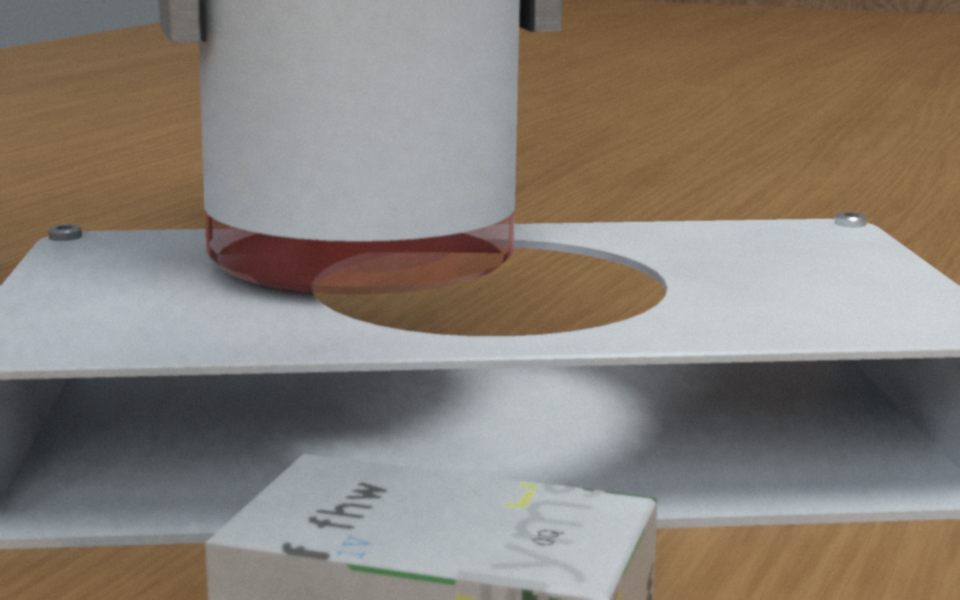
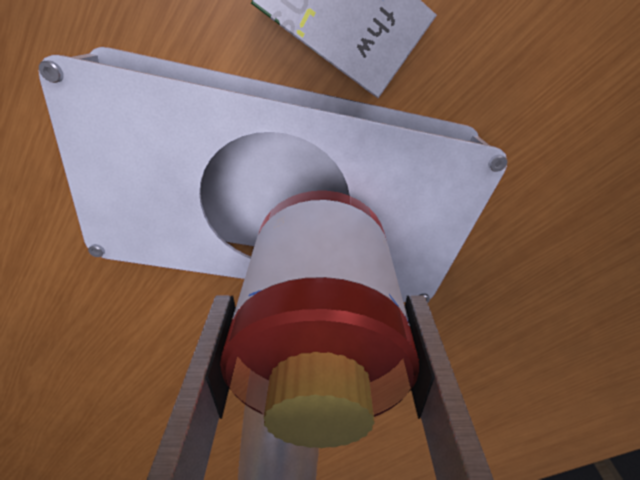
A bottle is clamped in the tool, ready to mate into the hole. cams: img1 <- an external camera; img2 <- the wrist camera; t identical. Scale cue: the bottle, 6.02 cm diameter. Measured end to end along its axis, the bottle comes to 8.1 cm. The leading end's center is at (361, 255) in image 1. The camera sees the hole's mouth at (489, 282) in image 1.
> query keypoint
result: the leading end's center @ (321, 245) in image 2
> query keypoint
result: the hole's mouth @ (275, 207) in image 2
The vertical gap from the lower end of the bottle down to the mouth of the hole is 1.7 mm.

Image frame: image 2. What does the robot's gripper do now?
Shift the bottle 22.7 mm left and 17.4 mm closer to the camera. Then guide it straight in.
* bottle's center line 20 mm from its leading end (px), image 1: (360, 155)
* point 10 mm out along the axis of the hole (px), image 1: (489, 231)
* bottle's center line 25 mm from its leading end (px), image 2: (321, 281)
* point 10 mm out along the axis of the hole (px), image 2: (273, 218)
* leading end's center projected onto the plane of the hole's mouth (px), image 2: (321, 243)
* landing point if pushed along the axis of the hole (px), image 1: (361, 263)
